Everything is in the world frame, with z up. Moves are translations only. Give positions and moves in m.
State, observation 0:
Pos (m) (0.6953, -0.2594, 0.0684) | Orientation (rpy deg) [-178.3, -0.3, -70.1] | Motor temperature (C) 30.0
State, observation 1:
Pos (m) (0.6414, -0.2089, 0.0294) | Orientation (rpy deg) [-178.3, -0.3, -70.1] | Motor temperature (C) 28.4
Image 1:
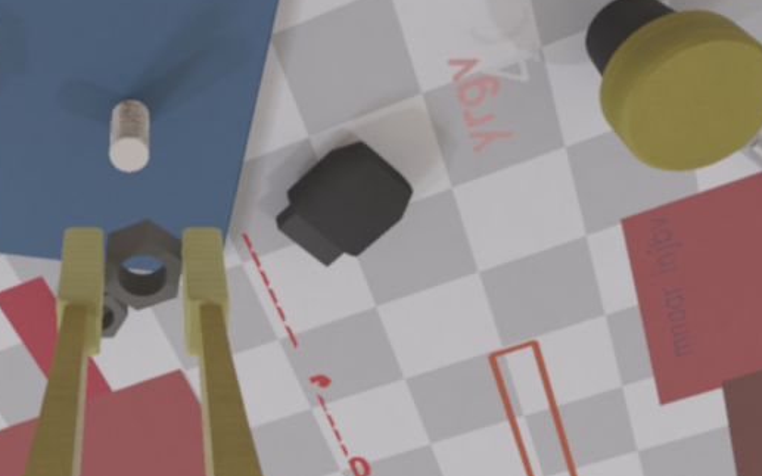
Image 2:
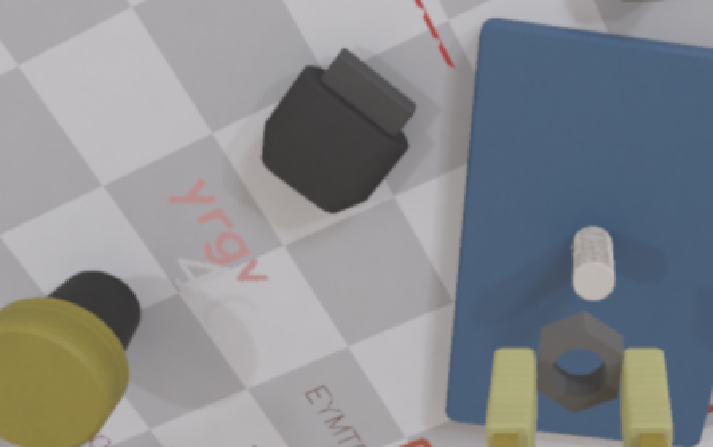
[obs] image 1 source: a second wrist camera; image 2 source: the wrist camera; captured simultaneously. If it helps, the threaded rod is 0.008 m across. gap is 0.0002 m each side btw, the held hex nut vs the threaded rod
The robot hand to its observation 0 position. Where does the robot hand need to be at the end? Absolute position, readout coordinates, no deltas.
(0.6953, -0.2594, 0.0684)
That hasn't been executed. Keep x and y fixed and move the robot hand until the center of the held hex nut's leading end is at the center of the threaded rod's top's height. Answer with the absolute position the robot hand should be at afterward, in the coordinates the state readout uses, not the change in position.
(0.6414, -0.2089, -0.0018)
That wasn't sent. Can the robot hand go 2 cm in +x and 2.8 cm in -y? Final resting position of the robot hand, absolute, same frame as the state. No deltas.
(0.6614, -0.2369, 0.0294)
